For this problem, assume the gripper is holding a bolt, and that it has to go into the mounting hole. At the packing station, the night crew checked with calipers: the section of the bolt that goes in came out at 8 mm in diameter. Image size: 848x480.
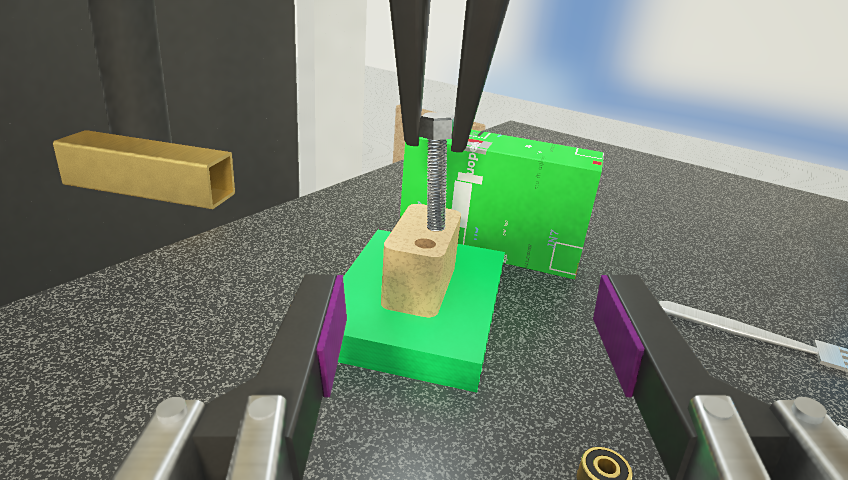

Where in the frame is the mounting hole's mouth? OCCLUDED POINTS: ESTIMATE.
(425, 243)
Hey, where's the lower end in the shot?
(436, 228)
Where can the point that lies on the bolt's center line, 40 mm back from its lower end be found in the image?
(437, 132)
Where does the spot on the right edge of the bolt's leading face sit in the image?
(445, 228)
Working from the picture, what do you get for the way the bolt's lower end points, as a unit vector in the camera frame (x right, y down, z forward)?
[-0.01, 0.91, 0.42]
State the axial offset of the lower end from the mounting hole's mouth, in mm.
8 mm
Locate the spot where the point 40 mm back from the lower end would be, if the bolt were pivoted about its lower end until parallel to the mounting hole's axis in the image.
(445, 134)
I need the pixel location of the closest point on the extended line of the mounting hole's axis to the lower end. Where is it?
(426, 225)
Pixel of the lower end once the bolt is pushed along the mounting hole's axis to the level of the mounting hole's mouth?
(434, 245)
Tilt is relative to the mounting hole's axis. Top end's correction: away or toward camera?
toward
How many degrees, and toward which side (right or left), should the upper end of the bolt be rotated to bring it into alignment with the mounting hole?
5° to the right
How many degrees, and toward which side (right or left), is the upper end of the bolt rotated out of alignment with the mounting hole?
5° to the left
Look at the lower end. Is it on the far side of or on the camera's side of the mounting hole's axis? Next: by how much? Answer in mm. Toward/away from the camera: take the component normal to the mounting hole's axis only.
Camera's side, 1 mm
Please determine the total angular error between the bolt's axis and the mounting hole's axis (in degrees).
5 degrees
